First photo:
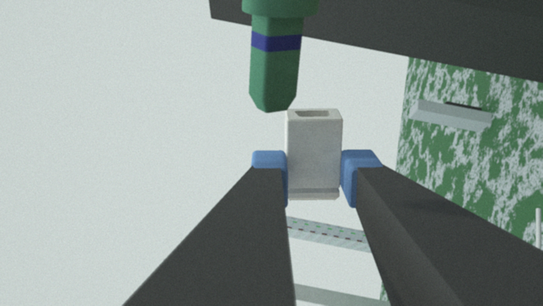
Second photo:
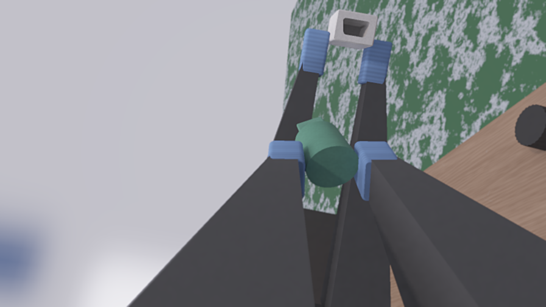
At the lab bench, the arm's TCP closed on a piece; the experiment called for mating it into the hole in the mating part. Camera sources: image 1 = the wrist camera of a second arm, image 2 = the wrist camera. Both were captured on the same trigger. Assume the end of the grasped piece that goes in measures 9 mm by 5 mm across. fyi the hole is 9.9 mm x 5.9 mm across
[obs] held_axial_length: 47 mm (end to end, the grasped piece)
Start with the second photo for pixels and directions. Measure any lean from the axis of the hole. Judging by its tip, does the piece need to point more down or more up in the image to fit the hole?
down
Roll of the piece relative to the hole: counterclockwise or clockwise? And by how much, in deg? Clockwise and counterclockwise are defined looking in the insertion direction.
28 degrees counterclockwise
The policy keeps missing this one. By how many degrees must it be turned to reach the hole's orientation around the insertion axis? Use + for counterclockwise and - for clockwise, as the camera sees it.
-28°
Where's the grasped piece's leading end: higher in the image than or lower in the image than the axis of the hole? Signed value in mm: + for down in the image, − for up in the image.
34.0
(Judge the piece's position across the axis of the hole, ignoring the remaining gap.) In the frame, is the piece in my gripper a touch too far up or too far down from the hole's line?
down
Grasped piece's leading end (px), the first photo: (273, 108)
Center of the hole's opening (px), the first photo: (313, 113)
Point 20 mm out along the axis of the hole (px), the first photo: (315, 38)
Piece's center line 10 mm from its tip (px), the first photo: (277, 58)
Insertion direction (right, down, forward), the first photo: [0.00, 0.93, 0.36]
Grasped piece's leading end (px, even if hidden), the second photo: (309, 124)
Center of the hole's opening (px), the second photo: (355, 27)
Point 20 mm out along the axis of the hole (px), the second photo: (365, 21)
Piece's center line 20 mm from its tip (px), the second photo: (317, 139)
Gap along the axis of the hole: 11.7 mm
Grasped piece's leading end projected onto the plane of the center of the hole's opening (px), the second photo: (307, 121)
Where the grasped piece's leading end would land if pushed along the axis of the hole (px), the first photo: (273, 164)
